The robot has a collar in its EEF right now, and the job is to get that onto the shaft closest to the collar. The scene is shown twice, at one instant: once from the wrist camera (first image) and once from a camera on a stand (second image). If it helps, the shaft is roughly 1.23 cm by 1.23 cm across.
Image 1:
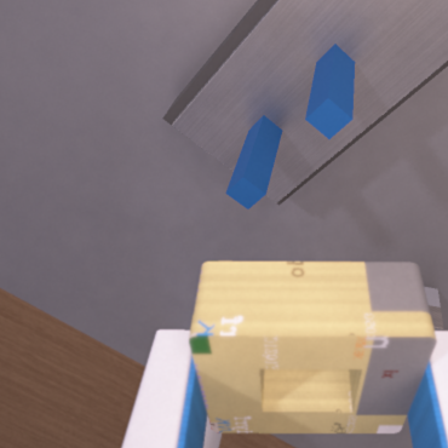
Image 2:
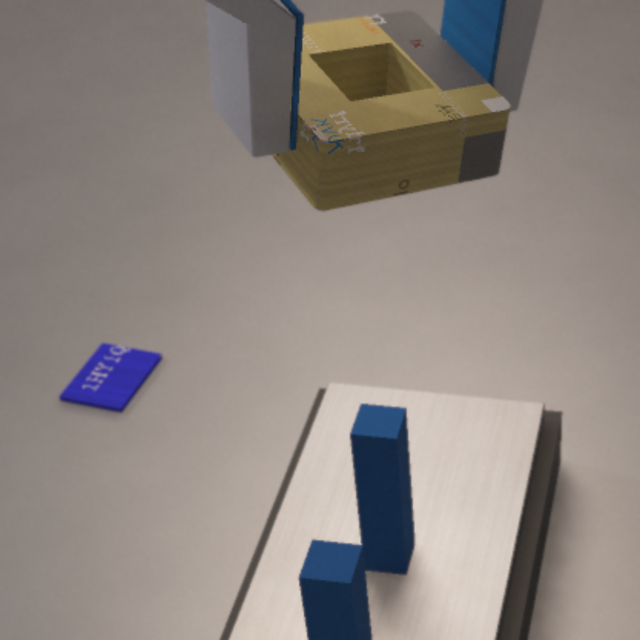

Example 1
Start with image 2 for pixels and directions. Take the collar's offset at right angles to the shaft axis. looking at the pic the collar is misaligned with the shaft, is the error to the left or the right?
to the right
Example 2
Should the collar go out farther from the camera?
Yes
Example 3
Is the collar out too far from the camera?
No
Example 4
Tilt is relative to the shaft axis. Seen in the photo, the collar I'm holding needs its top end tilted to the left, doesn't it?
Yes
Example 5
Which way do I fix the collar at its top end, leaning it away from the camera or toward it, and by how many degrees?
Away from the camera, 2°
